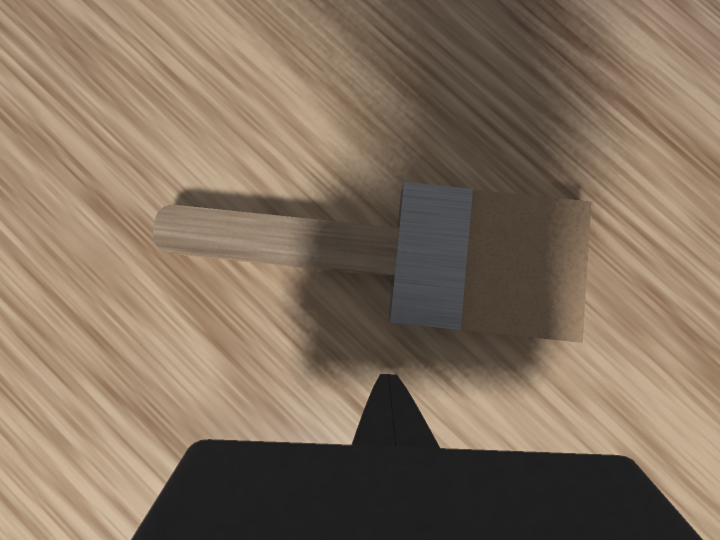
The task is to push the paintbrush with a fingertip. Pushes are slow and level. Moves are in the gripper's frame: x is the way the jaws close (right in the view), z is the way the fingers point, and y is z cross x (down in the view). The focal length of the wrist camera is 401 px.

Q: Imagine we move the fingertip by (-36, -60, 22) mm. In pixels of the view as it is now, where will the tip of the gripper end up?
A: (300, 210)

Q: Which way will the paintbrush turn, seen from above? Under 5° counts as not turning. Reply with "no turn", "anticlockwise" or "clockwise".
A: clockwise

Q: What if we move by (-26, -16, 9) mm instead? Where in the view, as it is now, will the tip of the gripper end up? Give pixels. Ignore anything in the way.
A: (324, 326)

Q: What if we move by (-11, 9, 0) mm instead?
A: (358, 397)
